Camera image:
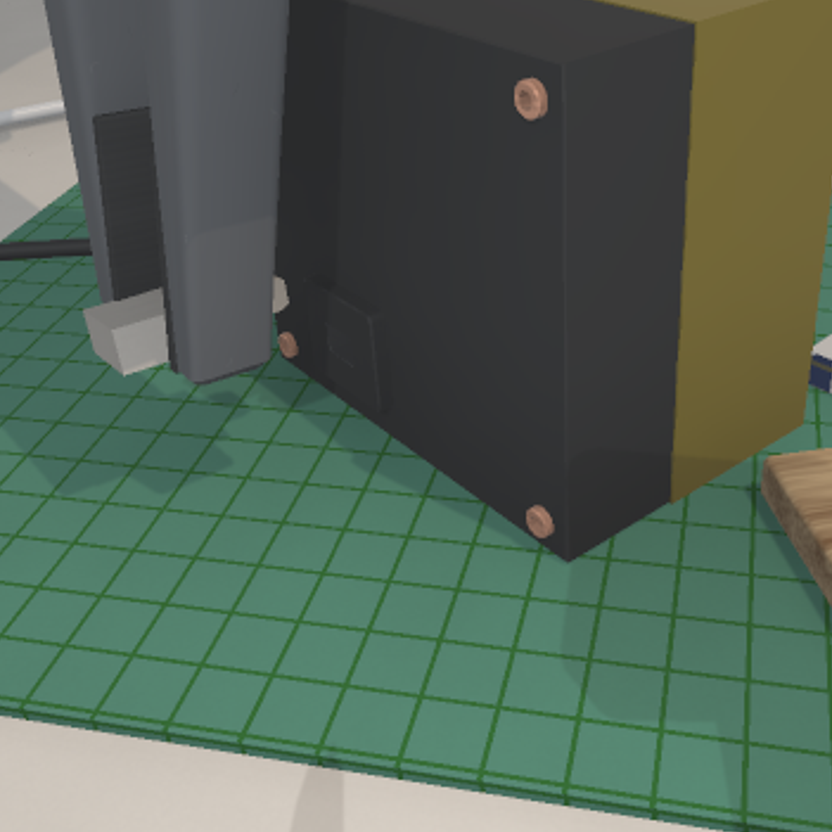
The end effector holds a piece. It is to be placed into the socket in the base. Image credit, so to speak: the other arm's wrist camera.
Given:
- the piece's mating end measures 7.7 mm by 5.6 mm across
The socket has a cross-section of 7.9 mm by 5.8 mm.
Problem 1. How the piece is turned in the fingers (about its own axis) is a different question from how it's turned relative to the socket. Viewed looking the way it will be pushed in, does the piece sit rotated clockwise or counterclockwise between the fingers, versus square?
counterclockwise
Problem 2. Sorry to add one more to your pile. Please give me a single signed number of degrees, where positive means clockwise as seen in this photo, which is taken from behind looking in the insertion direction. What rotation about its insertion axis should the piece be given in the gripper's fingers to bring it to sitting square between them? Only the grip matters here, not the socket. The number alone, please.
14
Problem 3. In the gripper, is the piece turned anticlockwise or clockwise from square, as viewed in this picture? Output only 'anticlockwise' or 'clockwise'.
anticlockwise
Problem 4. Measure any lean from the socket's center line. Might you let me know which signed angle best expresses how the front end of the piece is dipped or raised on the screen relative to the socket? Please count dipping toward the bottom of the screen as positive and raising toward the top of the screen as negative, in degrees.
+4°
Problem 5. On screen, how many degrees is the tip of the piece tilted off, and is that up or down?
4°, down
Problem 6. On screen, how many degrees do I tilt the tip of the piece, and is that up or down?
4°, up
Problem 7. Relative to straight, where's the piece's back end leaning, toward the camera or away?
It's leaning away from the camera.
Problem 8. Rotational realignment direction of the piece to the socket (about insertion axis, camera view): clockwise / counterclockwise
clockwise
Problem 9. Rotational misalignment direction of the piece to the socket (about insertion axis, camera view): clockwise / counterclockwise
counterclockwise
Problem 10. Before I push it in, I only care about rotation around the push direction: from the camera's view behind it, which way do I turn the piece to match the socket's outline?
Clockwise
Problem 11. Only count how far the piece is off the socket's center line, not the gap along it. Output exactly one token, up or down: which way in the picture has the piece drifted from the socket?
up
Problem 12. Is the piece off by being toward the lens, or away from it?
Toward the lens, 2 mm.
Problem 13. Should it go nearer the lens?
No
